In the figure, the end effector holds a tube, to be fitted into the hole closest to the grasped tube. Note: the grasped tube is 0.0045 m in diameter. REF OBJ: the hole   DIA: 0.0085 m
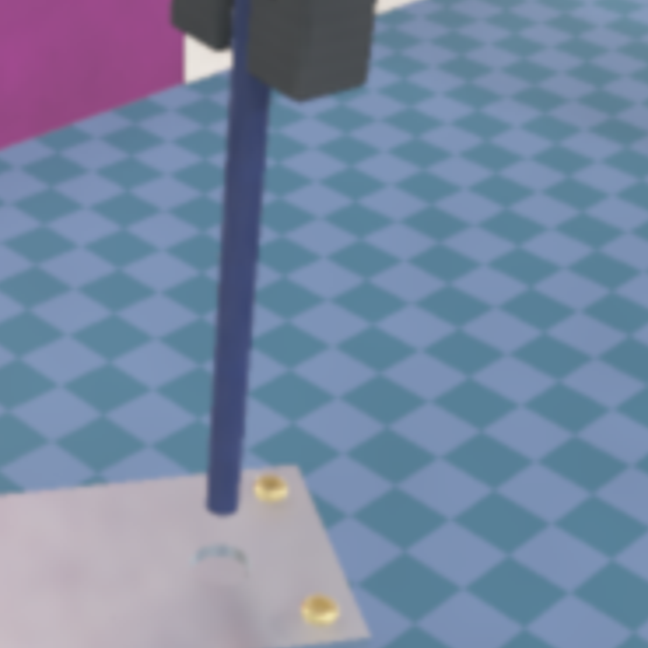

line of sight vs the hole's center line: 48°
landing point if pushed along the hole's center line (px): x=218, y=556
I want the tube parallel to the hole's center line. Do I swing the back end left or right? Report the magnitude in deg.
0°
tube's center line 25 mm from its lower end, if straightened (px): x=232, y=346
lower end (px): x=222, y=505
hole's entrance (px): x=220, y=564
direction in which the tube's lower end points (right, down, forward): [-0.05, 0.72, 0.69]
